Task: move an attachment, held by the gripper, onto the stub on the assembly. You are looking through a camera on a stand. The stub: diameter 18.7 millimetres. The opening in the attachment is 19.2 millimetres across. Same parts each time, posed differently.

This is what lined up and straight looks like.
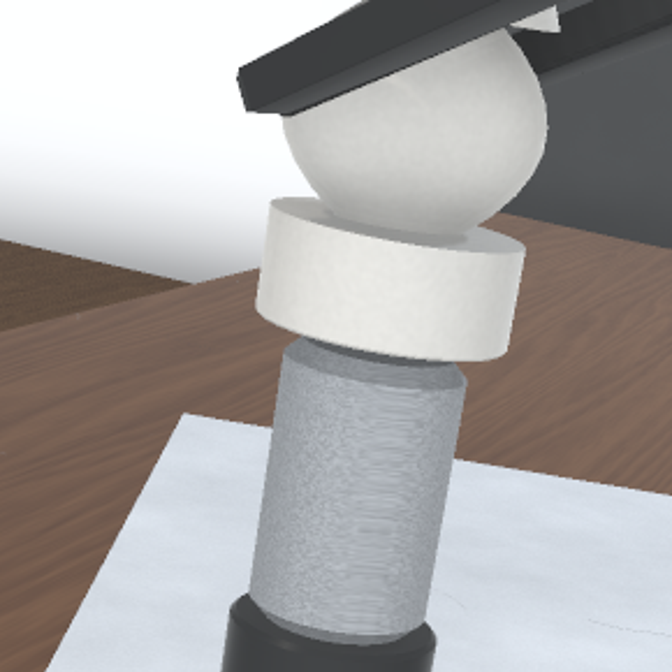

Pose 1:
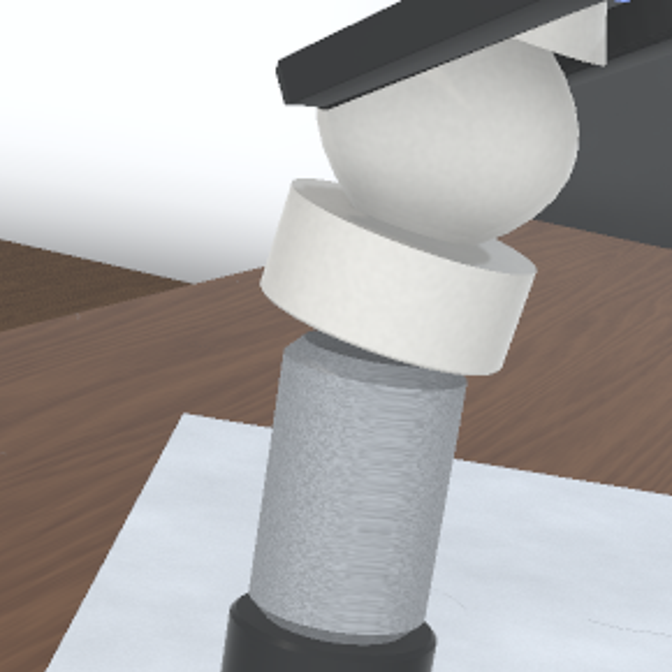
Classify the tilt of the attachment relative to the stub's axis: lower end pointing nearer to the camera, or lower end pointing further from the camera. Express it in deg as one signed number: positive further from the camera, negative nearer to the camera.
2
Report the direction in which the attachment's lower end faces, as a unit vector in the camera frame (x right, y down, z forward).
[-0.34, 0.88, 0.33]

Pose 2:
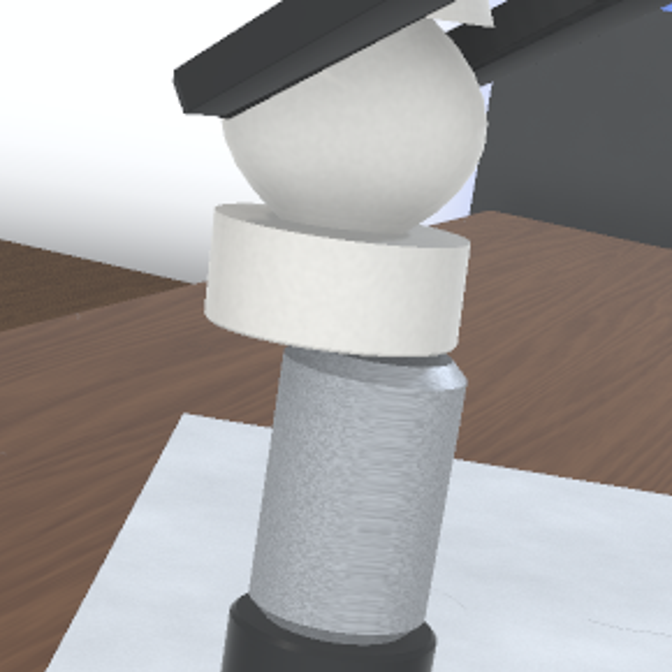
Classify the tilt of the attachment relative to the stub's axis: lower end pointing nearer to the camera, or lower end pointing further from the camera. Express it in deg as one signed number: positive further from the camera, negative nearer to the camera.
-1
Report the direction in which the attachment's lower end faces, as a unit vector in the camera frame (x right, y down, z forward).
[-0.14, 0.94, 0.30]

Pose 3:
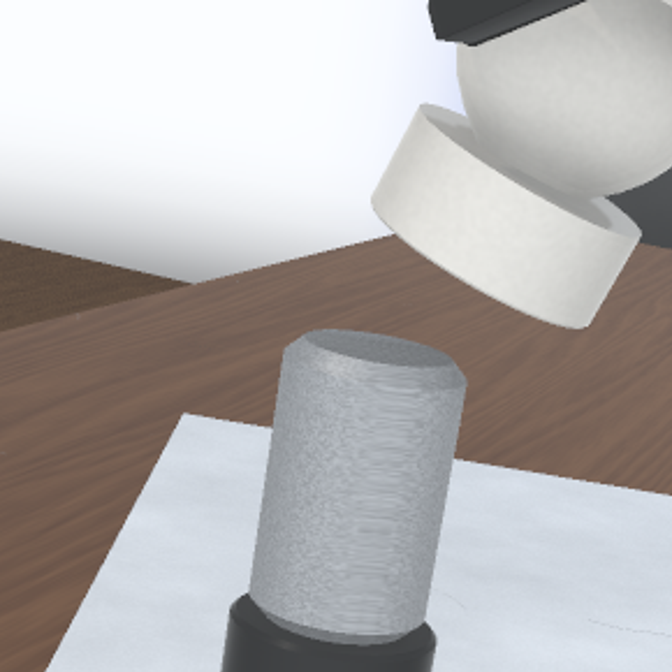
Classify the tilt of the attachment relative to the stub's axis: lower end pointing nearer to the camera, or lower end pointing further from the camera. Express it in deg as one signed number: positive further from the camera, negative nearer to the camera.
4
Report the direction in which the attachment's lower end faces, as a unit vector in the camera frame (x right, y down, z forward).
[-0.49, 0.80, 0.34]

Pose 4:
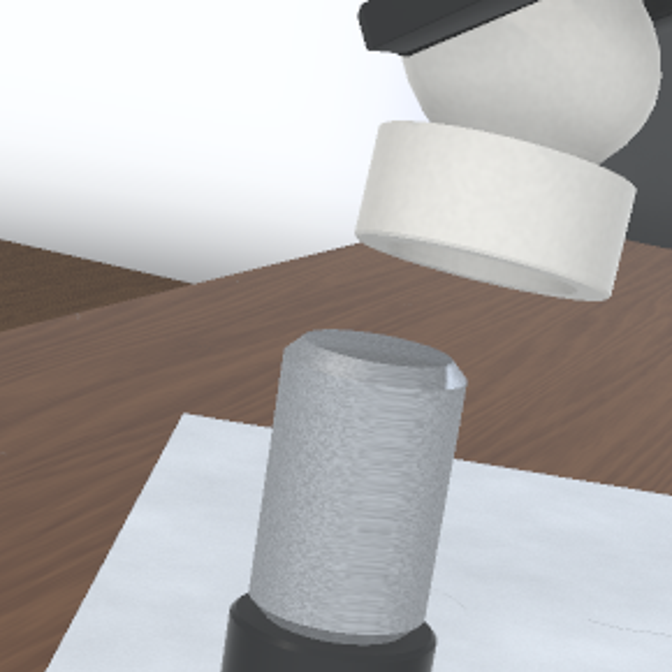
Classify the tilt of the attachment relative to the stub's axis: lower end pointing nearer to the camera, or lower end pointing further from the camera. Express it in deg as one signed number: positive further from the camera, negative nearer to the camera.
-14
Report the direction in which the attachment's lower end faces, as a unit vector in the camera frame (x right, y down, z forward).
[-0.23, 0.97, 0.08]

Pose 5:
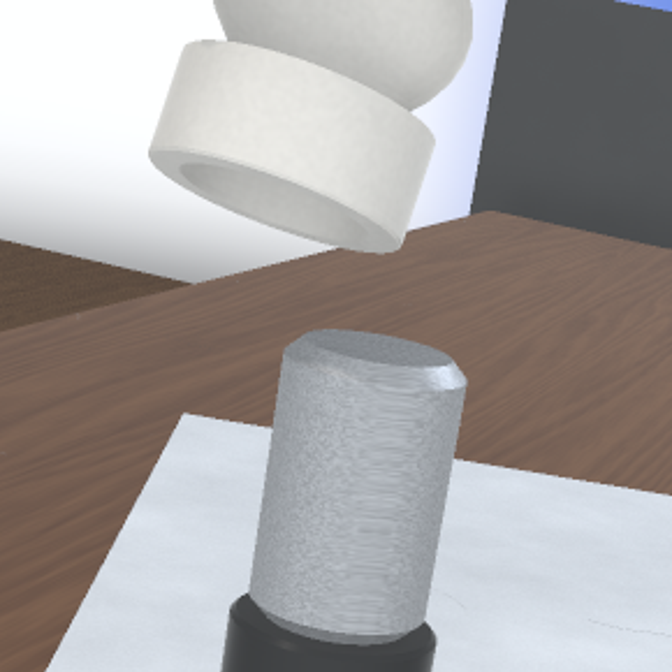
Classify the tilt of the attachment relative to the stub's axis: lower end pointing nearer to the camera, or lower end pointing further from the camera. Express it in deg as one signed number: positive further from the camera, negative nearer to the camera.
-19
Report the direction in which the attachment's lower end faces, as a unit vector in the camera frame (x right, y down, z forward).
[-0.31, 0.95, -0.02]

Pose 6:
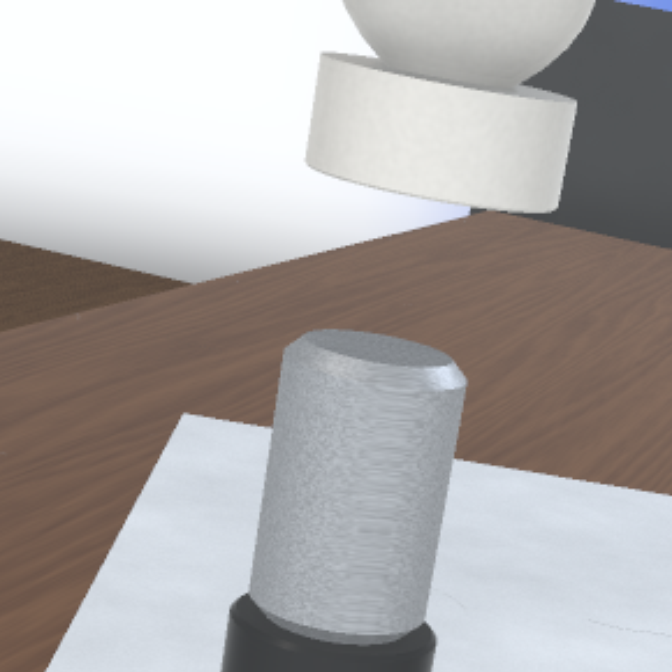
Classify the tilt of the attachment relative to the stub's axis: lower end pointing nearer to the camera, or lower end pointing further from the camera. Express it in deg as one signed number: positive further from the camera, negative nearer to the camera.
0
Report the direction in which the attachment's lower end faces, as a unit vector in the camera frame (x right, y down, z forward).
[-0.18, 0.93, 0.32]

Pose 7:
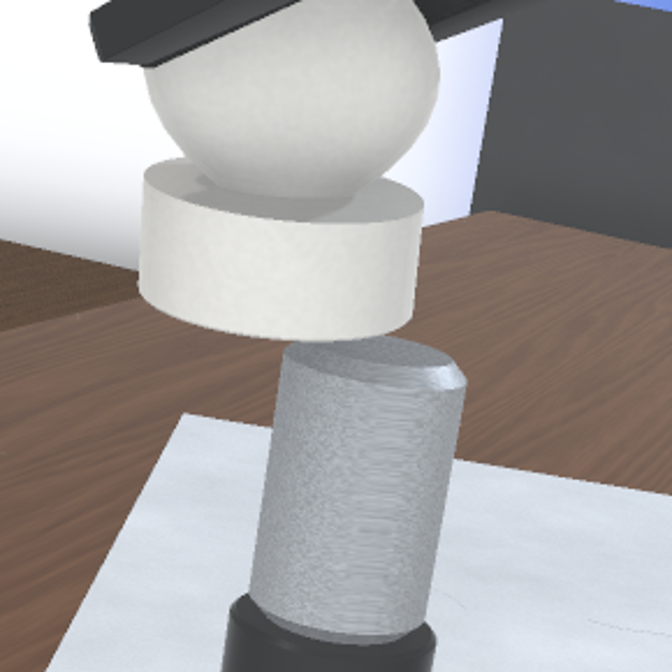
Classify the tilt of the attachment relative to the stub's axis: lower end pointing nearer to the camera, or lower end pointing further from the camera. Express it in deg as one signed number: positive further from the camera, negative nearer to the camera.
6
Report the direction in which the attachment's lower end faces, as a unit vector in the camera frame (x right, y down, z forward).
[-0.13, 0.90, 0.42]
